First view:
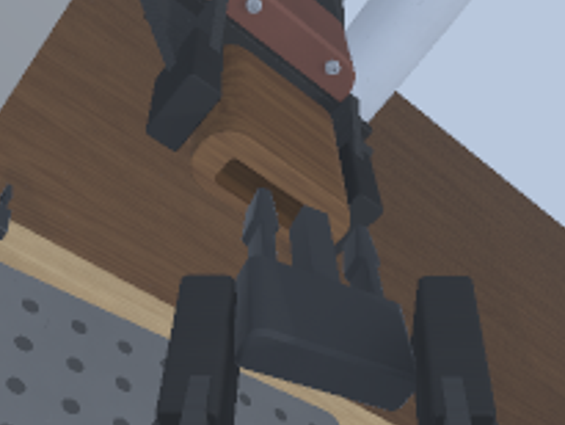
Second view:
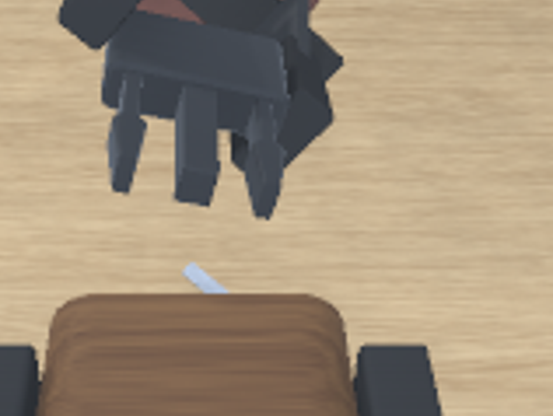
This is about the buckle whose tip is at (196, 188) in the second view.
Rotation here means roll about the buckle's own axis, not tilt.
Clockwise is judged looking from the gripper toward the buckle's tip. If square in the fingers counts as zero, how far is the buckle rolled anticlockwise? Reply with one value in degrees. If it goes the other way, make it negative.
-28
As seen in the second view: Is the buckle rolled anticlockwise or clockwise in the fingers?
anticlockwise
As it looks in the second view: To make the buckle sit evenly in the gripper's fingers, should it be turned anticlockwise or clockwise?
clockwise
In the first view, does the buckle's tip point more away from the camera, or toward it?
away
